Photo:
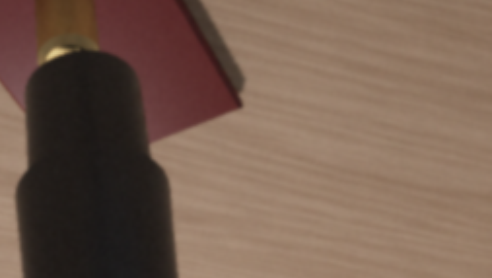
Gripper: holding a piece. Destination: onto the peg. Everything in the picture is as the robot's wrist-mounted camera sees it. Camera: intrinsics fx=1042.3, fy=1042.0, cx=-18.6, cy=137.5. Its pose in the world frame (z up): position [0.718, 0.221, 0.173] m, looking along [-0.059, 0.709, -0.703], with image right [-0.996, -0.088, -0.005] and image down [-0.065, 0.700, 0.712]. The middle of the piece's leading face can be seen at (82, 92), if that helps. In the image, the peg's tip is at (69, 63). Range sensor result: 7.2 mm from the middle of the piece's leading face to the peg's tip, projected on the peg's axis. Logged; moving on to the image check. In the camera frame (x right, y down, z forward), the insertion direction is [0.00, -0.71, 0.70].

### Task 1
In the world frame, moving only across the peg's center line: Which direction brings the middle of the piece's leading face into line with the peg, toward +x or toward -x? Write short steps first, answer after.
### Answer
Move to the right ≈ -1.8 mm, along [-0.98, -0.21, 0.00]
Move away from the viewer ≈ -0.7 mm, along [-0.21, 0.98, 0.00]
x: -1.8 × -0.98 + -0.7 × -0.21 = 1.9 mm
Answer: +x
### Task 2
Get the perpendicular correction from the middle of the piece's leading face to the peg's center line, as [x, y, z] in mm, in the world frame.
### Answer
[1.9, -0.3, 0.0]
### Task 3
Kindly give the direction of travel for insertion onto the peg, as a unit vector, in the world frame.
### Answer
[0.00, 0.00, -1.00]
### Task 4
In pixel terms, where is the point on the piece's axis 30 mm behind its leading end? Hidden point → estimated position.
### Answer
(95, 226)
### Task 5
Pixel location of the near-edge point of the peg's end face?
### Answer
(67, 45)
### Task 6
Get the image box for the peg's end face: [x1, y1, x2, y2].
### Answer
[45, 45, 93, 80]
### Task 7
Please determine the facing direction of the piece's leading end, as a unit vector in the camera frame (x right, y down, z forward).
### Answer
[0.00, -0.72, 0.70]
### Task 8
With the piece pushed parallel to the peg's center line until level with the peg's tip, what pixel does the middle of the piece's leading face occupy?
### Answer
(79, 65)
